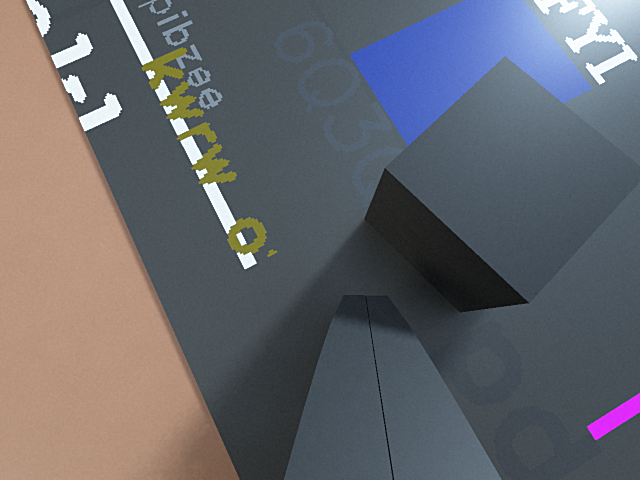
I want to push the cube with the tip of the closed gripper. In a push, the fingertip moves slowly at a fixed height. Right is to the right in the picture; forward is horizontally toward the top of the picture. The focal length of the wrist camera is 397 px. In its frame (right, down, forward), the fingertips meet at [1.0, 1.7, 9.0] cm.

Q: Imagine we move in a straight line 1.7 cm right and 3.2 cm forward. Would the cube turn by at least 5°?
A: Yes

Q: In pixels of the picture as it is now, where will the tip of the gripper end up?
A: [429, 184]

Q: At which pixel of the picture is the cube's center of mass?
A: [479, 200]
